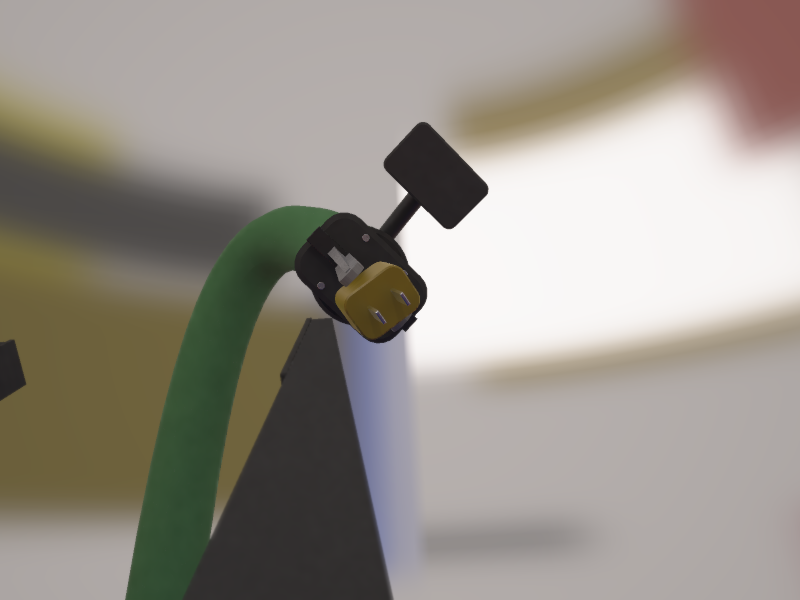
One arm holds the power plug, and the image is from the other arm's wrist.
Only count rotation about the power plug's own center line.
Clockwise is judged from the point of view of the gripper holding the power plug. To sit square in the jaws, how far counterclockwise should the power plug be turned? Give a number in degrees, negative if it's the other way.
-11.1
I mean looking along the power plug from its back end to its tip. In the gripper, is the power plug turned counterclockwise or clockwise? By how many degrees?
11.1 degrees counterclockwise
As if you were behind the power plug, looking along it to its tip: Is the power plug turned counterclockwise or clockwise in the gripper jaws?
counterclockwise
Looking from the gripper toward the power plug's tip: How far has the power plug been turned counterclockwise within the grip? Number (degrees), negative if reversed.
11.1
